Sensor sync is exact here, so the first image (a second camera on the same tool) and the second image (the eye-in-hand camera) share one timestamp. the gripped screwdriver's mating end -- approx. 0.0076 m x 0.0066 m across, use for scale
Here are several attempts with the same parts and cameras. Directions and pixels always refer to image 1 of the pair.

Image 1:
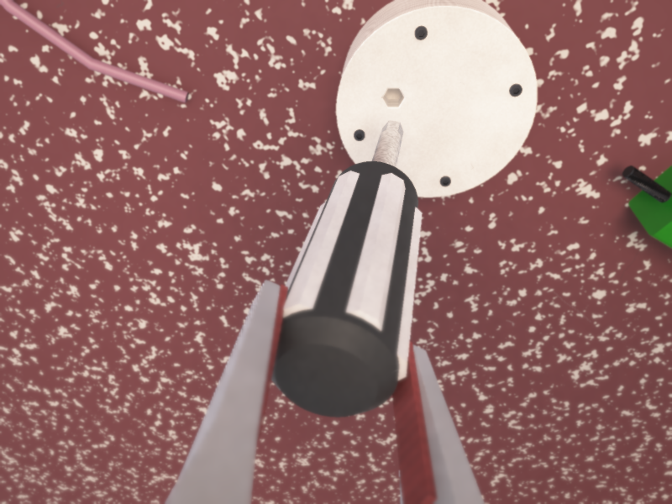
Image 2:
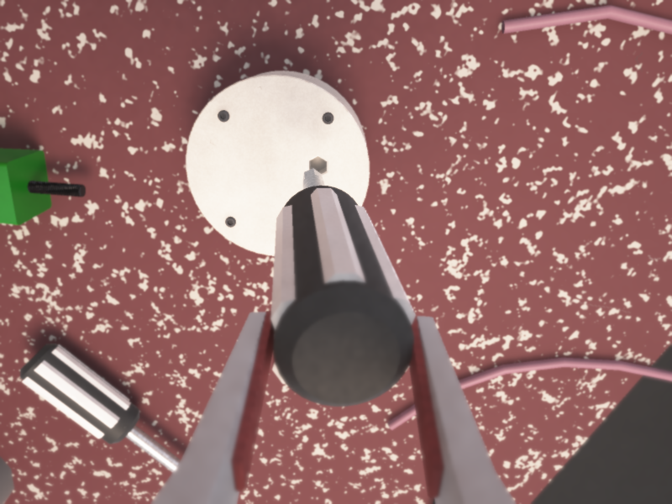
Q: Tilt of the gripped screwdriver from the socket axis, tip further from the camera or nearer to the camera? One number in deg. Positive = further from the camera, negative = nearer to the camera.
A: 3
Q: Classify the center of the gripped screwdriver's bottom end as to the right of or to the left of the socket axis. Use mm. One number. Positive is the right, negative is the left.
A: -0.2
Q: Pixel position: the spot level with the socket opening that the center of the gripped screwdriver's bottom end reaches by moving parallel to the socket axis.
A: (393, 102)

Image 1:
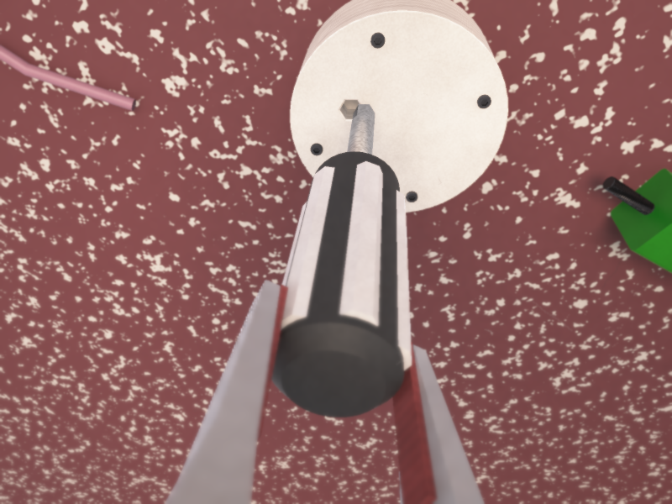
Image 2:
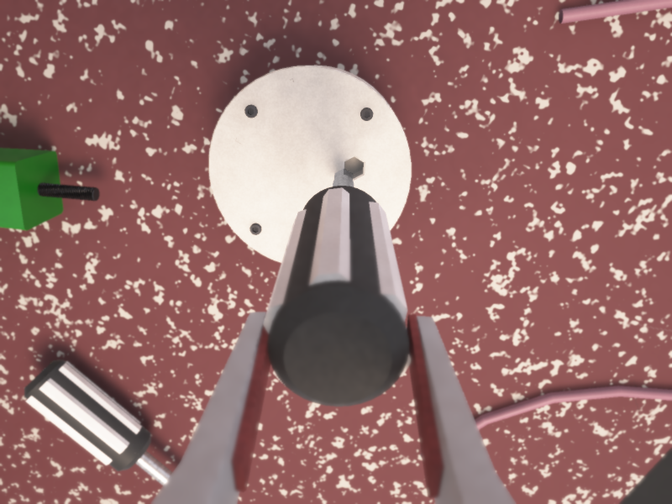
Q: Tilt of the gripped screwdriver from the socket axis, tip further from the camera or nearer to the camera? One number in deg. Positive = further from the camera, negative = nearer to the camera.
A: 3
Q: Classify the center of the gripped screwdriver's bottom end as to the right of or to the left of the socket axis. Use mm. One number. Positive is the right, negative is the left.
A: 4.5
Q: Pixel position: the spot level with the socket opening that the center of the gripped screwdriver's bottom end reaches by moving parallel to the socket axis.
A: (364, 107)

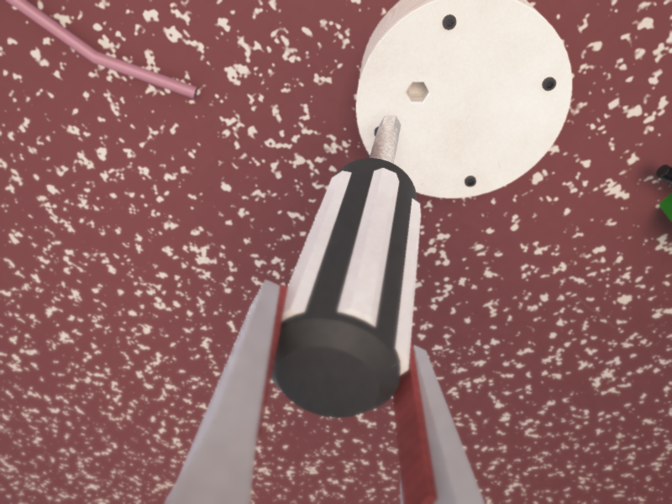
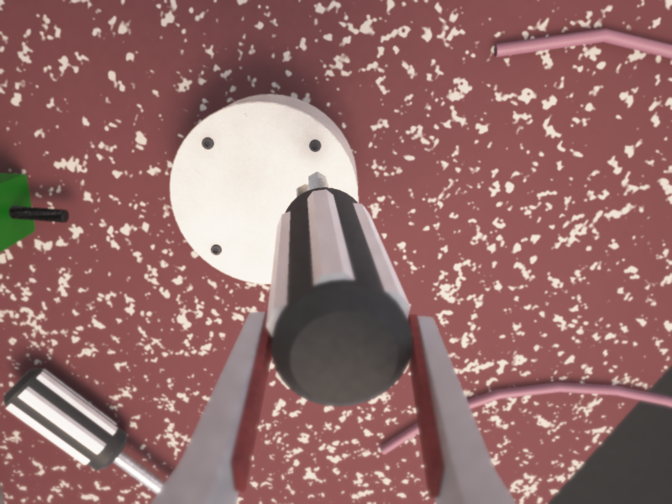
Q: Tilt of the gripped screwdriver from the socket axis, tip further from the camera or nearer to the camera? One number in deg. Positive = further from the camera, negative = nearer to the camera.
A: 3
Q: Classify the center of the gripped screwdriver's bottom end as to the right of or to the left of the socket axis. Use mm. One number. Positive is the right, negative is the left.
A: -10.1
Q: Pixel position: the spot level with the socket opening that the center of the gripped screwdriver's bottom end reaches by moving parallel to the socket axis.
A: (390, 107)

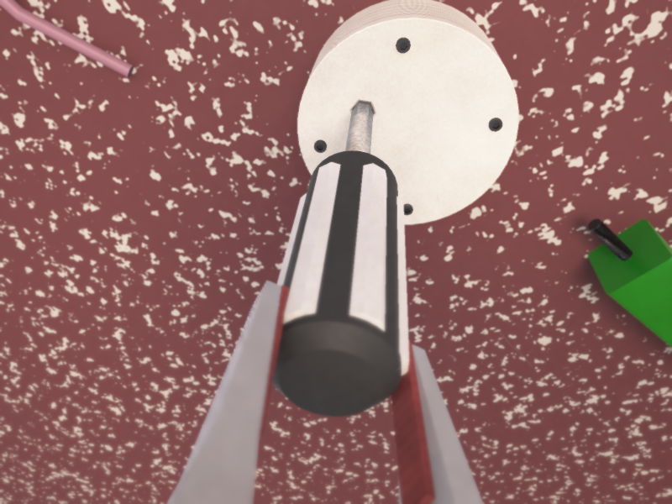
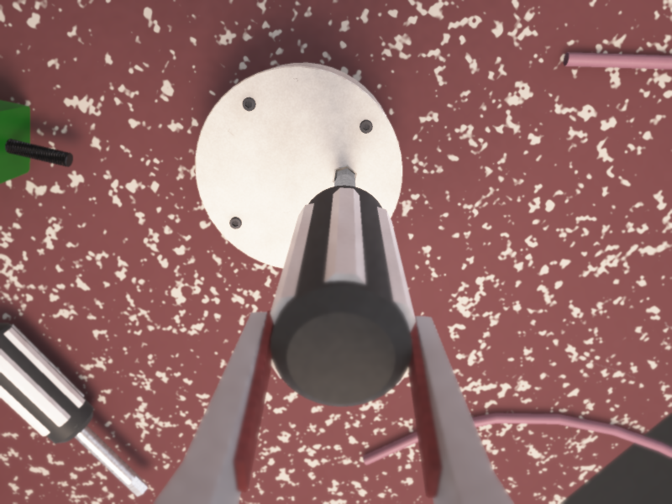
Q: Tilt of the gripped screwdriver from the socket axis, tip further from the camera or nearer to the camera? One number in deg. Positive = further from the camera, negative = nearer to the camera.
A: 0
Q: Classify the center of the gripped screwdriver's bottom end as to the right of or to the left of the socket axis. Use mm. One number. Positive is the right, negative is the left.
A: -0.2
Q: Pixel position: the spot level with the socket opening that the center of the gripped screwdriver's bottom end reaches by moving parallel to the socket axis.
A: (362, 111)
